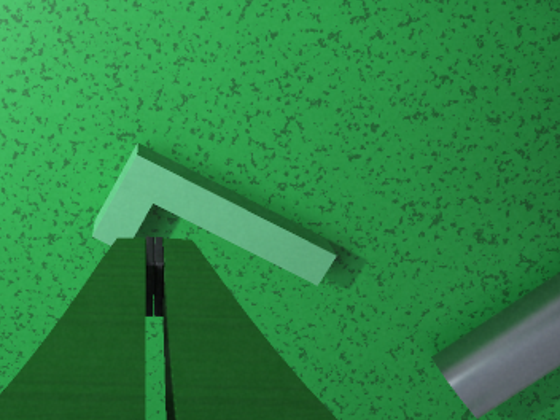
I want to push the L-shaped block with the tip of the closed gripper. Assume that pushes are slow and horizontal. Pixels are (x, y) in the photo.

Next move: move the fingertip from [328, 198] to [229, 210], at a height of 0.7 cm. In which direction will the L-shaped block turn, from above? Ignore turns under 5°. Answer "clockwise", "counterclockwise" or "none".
clockwise
